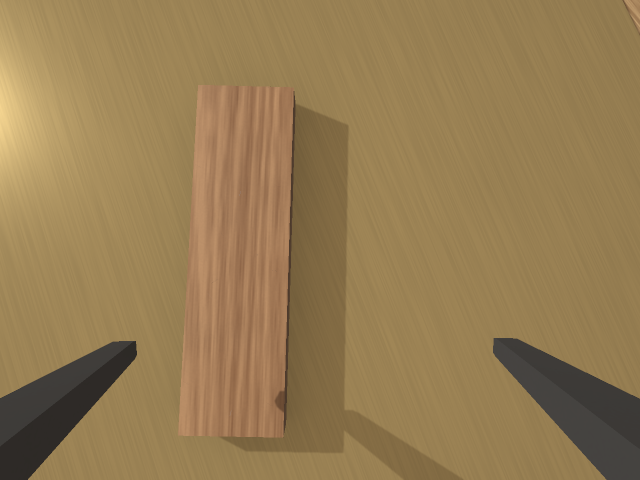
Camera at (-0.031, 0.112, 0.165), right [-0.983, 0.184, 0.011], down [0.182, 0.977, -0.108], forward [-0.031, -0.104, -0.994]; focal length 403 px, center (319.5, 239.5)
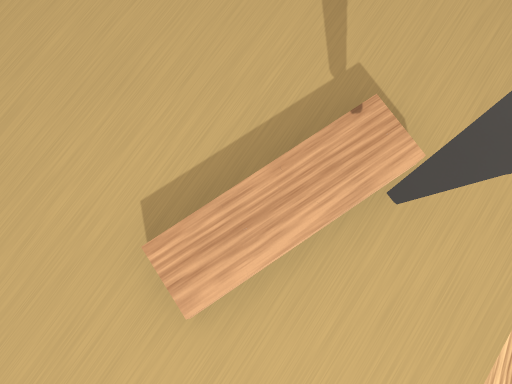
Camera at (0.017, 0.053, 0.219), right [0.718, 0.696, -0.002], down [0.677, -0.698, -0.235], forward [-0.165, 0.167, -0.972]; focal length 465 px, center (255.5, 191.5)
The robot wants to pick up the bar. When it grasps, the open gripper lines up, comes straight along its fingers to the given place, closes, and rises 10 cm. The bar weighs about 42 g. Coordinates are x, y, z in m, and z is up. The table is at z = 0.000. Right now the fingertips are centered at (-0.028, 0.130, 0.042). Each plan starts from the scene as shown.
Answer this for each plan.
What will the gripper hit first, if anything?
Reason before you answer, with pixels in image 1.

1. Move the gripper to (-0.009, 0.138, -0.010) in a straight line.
Path of the gripper's tip: (315, 346) to (275, 354)
Height above the table: 0.042 m to -0.010 m
After 0.045 m, a finger hits the table at (425, 357).
Answer: The table

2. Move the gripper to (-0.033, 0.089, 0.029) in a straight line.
Path of the gripper's tip: (315, 346) to (307, 217)
Height above the table: 0.042 m to 0.029 m
Nothing is in the way.
Answer: Nothing

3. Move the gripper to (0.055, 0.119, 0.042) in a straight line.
Path of the gripper's tip: (315, 346) to (31, 363)
Height above the table: 0.042 m to 0.042 m
Nothing is in the way.
Answer: Nothing
